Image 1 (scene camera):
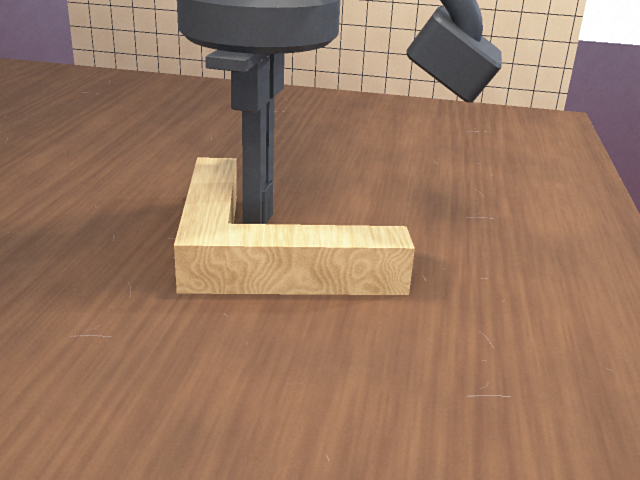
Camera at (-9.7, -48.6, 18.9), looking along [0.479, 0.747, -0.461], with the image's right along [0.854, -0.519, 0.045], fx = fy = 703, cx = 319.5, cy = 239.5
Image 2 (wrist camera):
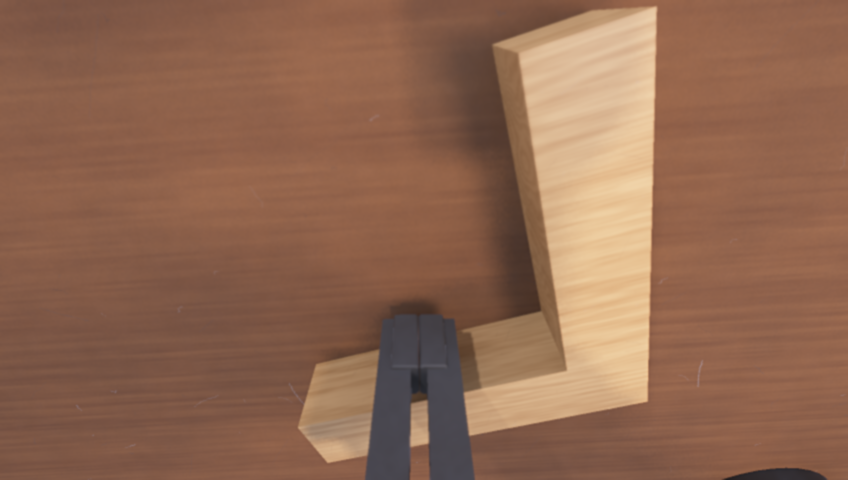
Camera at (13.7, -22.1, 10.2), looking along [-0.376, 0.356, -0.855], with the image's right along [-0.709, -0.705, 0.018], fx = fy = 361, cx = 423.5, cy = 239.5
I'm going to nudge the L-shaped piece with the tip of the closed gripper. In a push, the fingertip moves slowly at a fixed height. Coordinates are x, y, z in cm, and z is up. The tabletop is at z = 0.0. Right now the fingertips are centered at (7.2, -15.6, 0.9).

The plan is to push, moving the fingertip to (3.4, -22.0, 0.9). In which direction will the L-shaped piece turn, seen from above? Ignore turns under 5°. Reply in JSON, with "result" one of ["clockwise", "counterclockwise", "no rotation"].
{"result": "no rotation"}

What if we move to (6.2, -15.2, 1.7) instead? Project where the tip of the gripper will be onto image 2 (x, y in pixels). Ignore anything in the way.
(432, 364)

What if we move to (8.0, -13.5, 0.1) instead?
(365, 331)

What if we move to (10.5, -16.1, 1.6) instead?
(353, 280)
